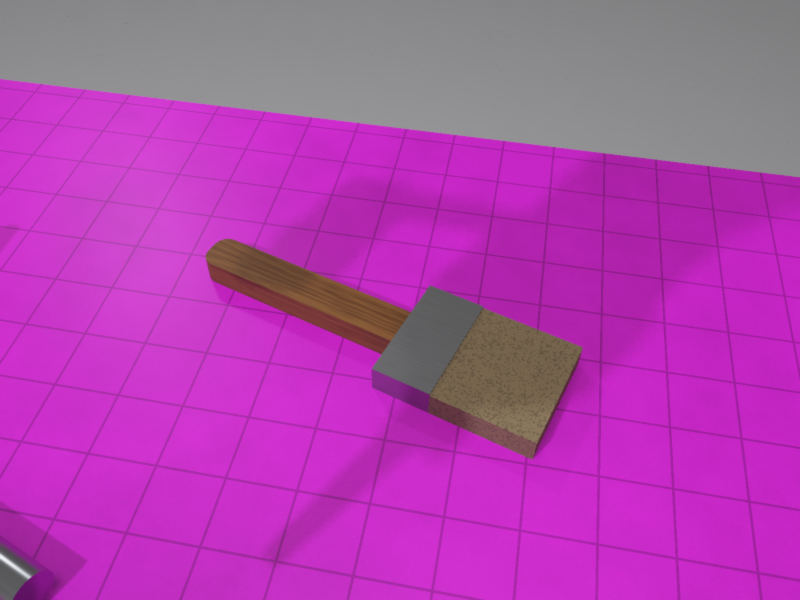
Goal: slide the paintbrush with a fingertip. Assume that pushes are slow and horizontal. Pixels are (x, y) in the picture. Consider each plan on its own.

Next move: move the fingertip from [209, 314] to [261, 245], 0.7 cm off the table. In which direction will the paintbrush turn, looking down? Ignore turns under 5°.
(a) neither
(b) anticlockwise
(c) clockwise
c

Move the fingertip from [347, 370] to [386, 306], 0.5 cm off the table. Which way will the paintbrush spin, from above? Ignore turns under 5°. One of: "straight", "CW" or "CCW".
CW

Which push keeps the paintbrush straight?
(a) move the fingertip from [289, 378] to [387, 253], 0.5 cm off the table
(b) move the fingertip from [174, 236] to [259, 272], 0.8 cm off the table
(b)

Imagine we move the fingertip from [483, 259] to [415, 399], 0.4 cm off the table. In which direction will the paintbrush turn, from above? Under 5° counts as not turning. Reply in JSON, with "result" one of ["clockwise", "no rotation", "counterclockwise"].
{"result": "clockwise"}

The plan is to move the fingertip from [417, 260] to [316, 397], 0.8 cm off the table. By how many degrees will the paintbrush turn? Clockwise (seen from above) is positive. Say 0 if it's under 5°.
-43

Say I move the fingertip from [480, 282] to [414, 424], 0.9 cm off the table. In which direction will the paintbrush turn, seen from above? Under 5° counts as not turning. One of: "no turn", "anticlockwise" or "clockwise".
clockwise
